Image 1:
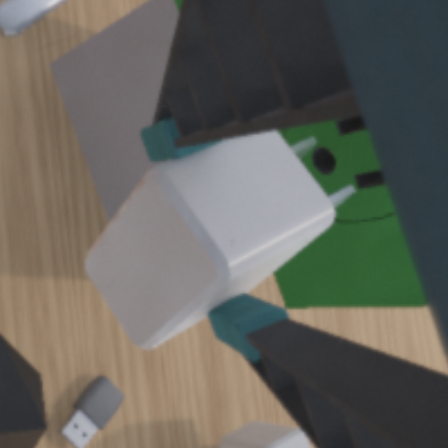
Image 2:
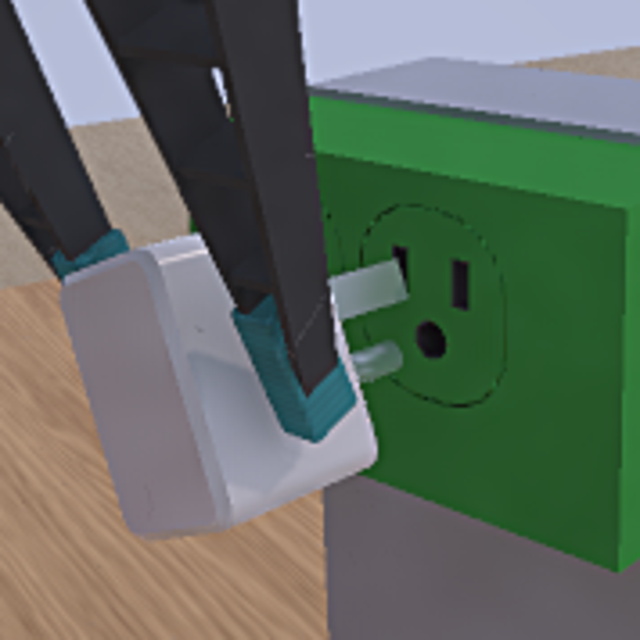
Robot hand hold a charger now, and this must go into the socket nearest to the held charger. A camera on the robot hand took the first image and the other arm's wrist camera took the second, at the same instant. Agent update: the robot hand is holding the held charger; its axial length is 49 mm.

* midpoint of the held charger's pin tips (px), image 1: (312, 183)
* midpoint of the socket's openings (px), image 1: (343, 156)
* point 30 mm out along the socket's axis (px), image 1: (248, 201)
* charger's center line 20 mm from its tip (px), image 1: (249, 215)
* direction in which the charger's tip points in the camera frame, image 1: [0.79, -0.36, 0.50]
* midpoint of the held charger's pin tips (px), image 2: (382, 319)
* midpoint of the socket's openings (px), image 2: (430, 306)
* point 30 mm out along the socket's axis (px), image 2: (300, 360)
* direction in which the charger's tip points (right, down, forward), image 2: [0.68, -0.18, 0.71]
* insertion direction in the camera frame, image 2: [0.68, -0.23, 0.70]
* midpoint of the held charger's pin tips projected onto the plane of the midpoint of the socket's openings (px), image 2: (439, 295)
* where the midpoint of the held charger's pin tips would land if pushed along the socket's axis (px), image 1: (354, 163)
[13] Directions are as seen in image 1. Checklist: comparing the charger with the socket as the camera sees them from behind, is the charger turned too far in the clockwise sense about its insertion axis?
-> No
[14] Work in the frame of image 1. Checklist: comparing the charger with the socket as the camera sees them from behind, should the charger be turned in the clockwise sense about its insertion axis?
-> Yes
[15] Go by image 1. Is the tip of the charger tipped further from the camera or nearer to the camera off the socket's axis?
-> further
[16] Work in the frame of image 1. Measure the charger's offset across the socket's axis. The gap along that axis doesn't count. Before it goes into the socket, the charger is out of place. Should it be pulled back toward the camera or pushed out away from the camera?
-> Pushed out
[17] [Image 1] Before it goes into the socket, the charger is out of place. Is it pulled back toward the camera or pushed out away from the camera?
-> Pulled back
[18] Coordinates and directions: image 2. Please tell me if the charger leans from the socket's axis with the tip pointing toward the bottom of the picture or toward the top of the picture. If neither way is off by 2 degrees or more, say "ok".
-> down
